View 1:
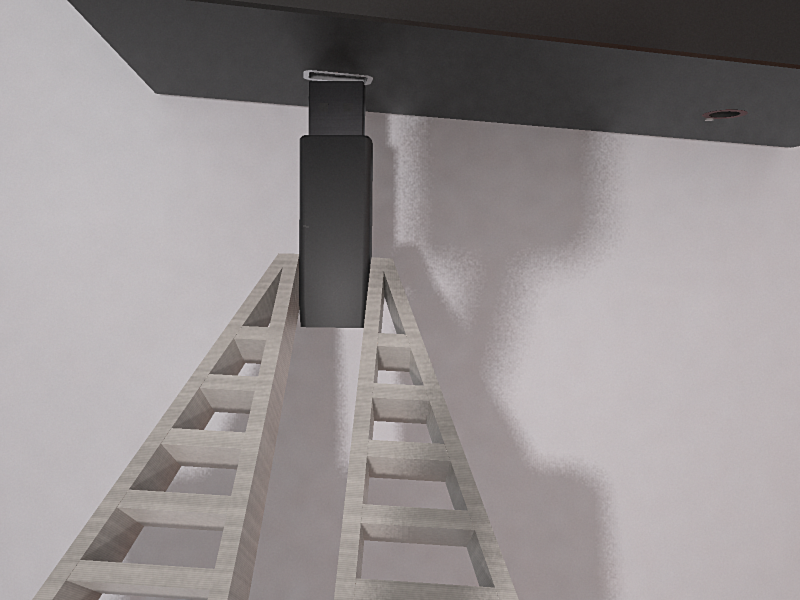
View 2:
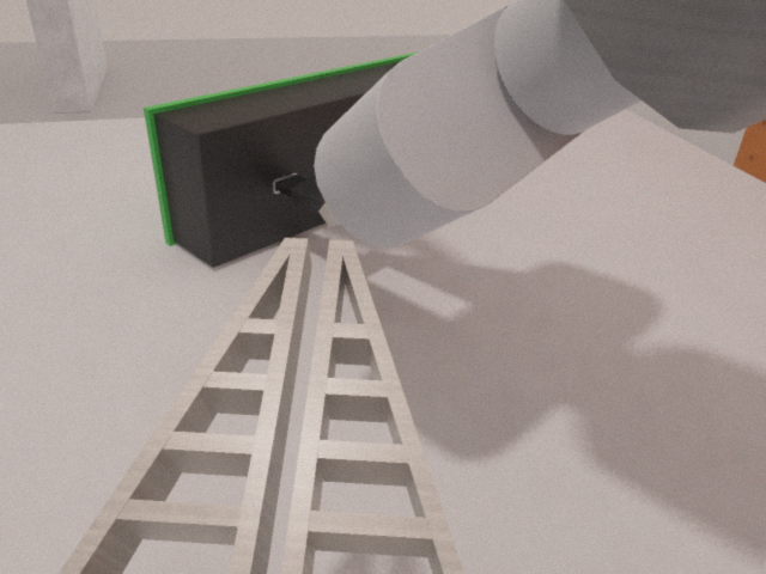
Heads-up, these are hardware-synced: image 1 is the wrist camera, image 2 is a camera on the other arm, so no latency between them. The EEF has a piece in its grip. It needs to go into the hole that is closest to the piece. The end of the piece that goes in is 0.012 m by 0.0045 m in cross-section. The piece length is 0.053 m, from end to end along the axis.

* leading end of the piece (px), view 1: (337, 83)
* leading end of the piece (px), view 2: (287, 183)
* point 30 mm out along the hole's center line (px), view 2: (325, 202)
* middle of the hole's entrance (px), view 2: (285, 183)
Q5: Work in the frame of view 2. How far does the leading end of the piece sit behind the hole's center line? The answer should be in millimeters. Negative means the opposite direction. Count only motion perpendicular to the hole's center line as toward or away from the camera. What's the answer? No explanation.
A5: 0
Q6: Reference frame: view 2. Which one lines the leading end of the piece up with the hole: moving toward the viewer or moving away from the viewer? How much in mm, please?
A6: 0 mm
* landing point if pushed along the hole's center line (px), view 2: (285, 182)
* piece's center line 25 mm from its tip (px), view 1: (336, 198)
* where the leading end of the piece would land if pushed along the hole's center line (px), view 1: (337, 76)
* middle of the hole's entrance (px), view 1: (338, 77)
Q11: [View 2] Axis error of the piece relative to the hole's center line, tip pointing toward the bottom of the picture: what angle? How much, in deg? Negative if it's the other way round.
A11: 3
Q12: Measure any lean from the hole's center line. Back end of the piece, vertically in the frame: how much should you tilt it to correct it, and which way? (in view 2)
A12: 3°, down
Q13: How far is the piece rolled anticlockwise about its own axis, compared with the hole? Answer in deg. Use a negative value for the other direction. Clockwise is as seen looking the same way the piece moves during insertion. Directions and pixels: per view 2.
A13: 12
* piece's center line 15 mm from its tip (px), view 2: (307, 190)
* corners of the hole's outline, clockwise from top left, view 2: (274, 182), (295, 175), (295, 185), (275, 191)
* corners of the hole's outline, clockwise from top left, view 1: (309, 71), (368, 77), (365, 83), (308, 78)
